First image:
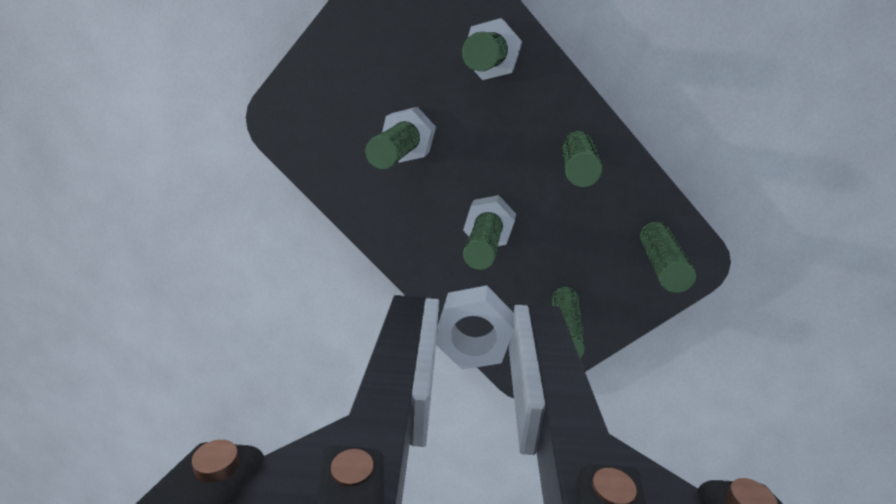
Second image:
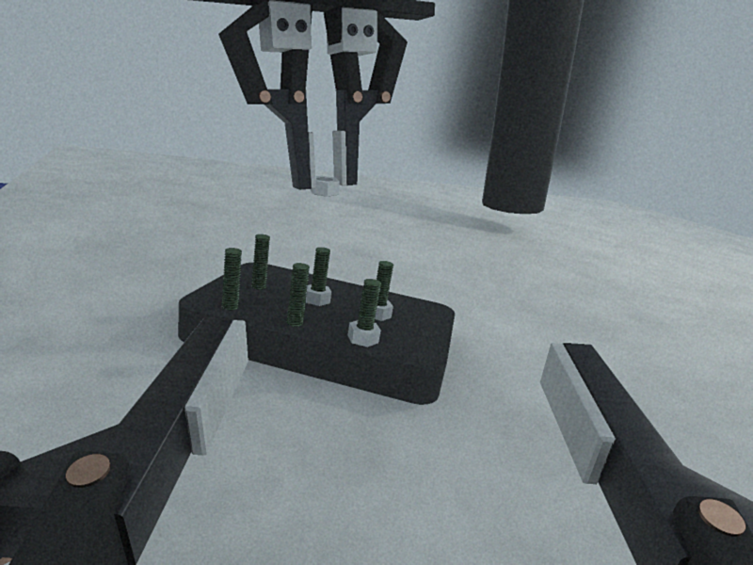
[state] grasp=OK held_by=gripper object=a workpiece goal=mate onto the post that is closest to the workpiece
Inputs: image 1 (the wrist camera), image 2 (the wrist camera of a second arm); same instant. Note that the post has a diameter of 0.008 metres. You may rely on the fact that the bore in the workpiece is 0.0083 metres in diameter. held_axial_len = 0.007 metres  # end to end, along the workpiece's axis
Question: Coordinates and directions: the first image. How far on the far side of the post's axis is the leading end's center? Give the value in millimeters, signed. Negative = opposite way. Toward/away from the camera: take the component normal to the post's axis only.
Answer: 0

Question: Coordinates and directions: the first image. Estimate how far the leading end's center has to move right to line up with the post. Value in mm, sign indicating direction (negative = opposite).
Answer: -3

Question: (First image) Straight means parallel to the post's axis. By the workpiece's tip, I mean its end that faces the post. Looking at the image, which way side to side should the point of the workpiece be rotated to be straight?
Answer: Right

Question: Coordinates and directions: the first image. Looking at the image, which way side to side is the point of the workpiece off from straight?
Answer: Left

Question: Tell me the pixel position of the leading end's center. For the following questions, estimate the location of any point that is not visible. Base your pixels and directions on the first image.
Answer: (475, 318)

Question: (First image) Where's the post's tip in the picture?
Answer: (478, 255)

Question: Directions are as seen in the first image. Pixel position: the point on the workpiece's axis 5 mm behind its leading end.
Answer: (474, 331)

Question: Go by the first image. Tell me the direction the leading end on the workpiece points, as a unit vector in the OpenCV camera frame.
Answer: [0.09, -0.35, 0.93]

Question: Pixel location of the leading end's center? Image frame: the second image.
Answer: (324, 192)

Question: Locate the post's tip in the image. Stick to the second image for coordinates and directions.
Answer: (323, 249)

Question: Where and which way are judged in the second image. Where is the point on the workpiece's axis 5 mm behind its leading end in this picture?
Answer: (324, 182)

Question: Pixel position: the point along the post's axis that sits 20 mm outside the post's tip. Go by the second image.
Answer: (328, 211)

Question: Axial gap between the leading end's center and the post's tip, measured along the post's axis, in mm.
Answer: 29 mm

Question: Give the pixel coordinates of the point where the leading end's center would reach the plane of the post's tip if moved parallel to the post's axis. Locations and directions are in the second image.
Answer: (317, 248)

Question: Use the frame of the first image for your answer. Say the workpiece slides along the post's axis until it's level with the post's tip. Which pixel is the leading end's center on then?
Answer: (490, 260)
